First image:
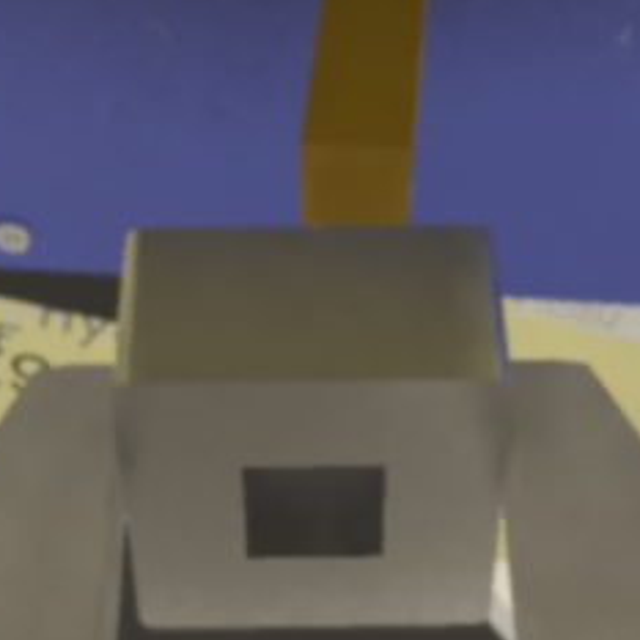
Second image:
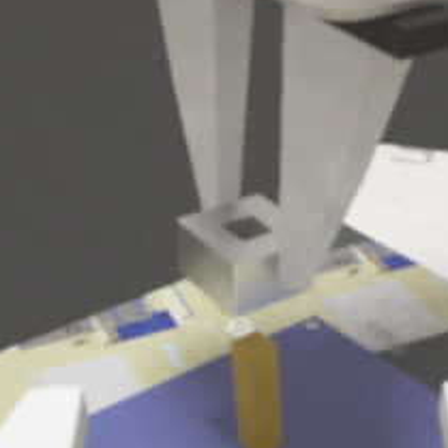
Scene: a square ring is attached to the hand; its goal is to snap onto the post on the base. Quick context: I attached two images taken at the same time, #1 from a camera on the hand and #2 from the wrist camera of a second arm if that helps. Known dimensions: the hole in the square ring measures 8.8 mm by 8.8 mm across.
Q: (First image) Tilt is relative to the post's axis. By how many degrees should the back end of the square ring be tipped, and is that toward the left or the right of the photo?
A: 6°, toward the left.
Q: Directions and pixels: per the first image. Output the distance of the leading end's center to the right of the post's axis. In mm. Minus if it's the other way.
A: -1.5
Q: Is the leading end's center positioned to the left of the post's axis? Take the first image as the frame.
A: yes
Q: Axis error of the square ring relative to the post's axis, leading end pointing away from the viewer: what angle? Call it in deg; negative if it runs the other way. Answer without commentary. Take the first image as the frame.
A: +3
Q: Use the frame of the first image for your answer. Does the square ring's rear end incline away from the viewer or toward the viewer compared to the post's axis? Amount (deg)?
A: 3° toward
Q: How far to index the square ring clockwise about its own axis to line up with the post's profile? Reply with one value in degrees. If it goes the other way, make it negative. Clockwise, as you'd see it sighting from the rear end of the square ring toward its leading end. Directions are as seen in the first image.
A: 0
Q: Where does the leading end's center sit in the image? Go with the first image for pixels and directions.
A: (312, 355)
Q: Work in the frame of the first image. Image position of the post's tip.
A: (353, 198)
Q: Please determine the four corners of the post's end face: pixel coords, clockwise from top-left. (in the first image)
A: (313, 165), (394, 170), (392, 229), (313, 225)
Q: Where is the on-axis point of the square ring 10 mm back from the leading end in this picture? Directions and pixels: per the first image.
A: (313, 465)
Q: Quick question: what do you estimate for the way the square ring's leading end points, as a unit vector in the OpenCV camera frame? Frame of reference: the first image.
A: [-0.03, -0.73, 0.69]
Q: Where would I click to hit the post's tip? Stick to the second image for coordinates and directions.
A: (253, 338)
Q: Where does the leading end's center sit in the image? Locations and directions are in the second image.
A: (245, 280)
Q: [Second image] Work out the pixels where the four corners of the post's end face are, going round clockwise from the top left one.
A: (236, 338), (256, 329), (270, 339), (250, 348)
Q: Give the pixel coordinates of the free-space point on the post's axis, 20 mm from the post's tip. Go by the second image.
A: (248, 267)
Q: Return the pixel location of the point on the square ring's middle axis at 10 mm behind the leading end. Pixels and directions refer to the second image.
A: (246, 243)
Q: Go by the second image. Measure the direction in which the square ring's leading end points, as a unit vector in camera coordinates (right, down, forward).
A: [-0.06, 0.75, 0.65]
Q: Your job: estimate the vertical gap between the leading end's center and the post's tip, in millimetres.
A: 15.9
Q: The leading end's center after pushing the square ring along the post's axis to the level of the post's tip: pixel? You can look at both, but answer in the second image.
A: (249, 336)
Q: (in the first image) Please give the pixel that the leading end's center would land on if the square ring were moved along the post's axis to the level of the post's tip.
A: (332, 197)
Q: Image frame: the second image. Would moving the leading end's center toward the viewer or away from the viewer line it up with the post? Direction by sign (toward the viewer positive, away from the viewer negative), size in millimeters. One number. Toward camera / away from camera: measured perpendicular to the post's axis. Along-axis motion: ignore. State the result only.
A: +1.3
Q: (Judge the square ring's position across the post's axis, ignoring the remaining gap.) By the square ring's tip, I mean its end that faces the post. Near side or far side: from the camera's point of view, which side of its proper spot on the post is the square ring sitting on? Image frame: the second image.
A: Far side
